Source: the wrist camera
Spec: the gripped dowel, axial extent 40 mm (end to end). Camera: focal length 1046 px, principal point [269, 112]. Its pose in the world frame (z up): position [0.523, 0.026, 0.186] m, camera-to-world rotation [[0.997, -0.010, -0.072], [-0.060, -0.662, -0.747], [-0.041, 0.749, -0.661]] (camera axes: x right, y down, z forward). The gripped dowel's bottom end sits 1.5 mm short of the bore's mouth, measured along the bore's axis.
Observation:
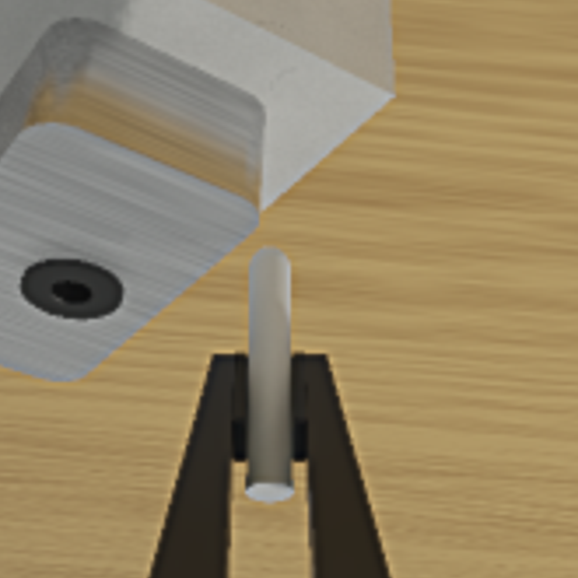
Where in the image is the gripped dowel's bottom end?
[269, 250]

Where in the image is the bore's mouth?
[71, 293]

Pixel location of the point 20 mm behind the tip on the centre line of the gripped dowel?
[269, 362]

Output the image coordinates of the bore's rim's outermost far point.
[71, 304]

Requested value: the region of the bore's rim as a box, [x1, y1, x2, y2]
[50, 282, 92, 304]

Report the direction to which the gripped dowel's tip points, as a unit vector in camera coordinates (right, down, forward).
[0.00, -0.74, 0.68]

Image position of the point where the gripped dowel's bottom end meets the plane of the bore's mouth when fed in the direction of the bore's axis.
[270, 243]

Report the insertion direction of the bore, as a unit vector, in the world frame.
[0.00, 0.00, -1.00]

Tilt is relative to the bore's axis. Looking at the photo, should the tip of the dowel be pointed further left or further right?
It should be pointed further right.

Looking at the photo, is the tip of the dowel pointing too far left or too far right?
It's pointing too far left.

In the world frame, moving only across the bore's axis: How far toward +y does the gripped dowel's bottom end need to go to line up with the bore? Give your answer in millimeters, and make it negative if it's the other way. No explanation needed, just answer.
-16

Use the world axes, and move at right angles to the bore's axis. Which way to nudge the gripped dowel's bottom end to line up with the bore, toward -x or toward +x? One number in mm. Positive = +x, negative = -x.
-36

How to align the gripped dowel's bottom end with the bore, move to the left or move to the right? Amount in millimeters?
32 mm left

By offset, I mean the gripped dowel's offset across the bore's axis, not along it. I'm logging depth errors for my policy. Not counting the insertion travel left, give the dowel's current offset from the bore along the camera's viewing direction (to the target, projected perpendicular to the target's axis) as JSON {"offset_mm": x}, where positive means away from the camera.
{"offset_mm": -22}

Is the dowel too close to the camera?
Yes.

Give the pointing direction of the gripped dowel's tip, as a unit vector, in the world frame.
[-0.04, -0.02, -1.00]
